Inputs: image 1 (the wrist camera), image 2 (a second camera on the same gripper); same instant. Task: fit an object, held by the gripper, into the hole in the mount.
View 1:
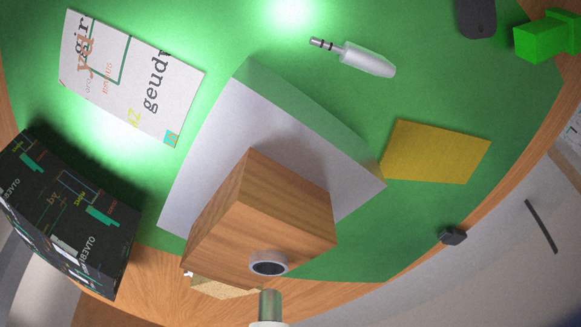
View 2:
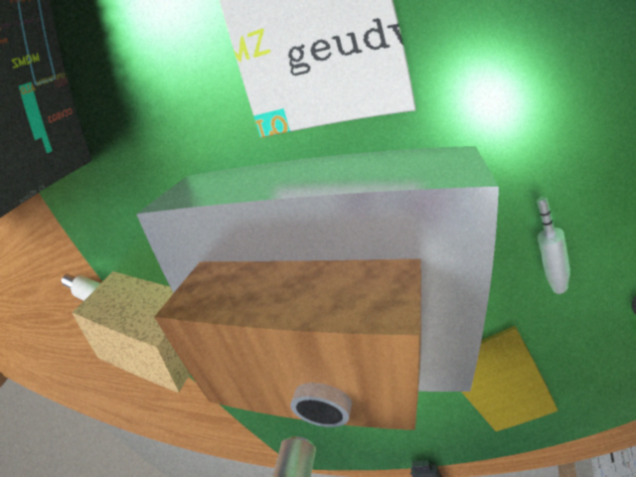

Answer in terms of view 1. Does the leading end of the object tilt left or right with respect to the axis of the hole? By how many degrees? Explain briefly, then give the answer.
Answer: Leading end at (270,291)
10 mm back along its center line: (269,316)
If it were straight, that would be at (269,316)
The difference has a component of 0.7 px right
At about 2.89 px/mm, that's 0.7 / 2.89 = 0.2 mm
Its tail end leans asin(0.2 / 10) = 1° that way, so its leading end points left
=> 1° left
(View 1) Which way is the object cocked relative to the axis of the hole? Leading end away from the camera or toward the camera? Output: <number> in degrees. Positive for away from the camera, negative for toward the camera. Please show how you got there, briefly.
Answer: If it were straight, the object would be seen about 72° from end-on
It's seen about 66° from end-on
Its tail end leans 72 - 66 = 6° toward the camera, so its leading end points away from the camera
=> 6
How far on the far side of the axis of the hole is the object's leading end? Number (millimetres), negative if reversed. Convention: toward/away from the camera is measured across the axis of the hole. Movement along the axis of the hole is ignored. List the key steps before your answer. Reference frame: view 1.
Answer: View 1: leading end at (270,291), hole at (268,268)
View 2: leading end at (299,442), hole at (319,412)
Let g be the gap along the axis, d the offset away from view 1's camera, and s the offset to the right in view 1
s ≈ 1.1 mm
In view 1 it looks 8.7 mm out along the axis: 0.91 g + 0.41 d = 8.7
In view 2 it looks -2.4 mm across the axis (right is positive): -0.64 d + 0.77 s = -2.4
Solving: g = 7.3 mm, d = 5.1 mm
=> 5.1
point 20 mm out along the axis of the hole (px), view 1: (265,321)
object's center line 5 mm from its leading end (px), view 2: (295,460)
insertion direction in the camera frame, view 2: [0.26, -0.54, 0.80]
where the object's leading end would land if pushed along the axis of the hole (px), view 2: (307,417)
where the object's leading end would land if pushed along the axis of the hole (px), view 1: (271,274)
